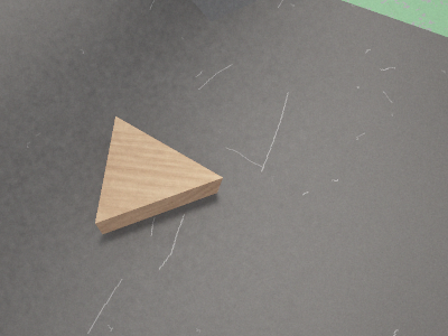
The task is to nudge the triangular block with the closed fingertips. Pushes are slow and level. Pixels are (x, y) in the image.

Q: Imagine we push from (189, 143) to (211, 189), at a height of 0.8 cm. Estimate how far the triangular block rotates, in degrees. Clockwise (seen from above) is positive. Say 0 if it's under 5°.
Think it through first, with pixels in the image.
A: In the image, it goes mostly down.
The center of mass is at (145, 178).
The push's line passes right of the center of mass.
Pushing down, right of the center of mass, turns it clockwise.
Answer: 15
